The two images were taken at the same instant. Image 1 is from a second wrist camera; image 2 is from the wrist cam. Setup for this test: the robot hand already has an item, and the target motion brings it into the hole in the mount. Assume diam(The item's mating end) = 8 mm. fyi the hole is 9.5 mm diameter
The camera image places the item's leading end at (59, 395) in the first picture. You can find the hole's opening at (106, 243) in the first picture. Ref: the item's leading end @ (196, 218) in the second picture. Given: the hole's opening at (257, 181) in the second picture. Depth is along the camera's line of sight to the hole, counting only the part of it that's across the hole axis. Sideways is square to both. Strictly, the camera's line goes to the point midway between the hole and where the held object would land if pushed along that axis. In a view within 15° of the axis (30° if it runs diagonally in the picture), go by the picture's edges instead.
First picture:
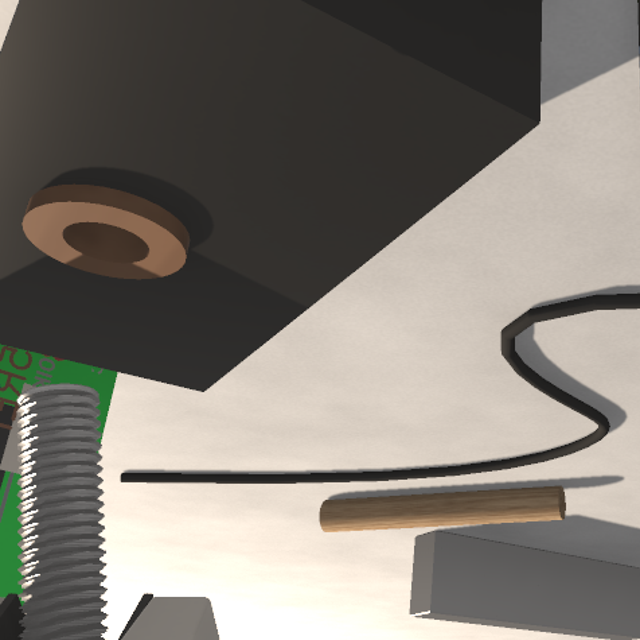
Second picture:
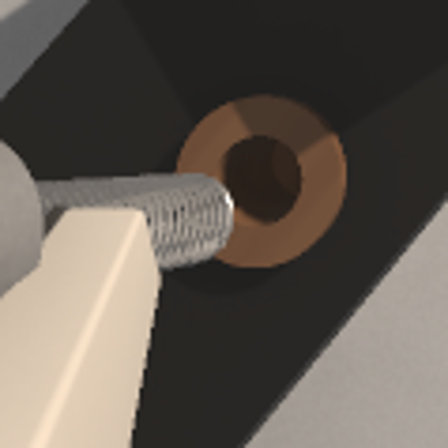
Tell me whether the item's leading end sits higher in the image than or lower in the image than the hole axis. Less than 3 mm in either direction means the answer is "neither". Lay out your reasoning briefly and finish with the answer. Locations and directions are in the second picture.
Tip at (196, 218), hole at (257, 181)
Gap along the axis ≈ 19.7 mm
Pushed straight in, it lands at (261, 188)
Its miss has a component of 8.0 px down in the image
Scale that way ≈ 9.48 px/mm
Offset = 8.0 / 9.48 = 0.8 mm
Answer: neither

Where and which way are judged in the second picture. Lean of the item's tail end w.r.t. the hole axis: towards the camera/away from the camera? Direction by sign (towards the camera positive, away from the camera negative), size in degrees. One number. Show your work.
If it were straight, the item would be seen about 21° from end-on
It's seen about 31° from end-on
Its tail end leans 31 - 21 = 10° away from the camera, so its tip points towards the camera
Answer: -10

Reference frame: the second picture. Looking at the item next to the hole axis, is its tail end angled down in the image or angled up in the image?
up
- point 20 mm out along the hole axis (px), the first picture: (65, 400)
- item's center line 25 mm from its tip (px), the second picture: (3, 238)
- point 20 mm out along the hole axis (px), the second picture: (191, 210)
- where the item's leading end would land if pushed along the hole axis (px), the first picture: (100, 240)
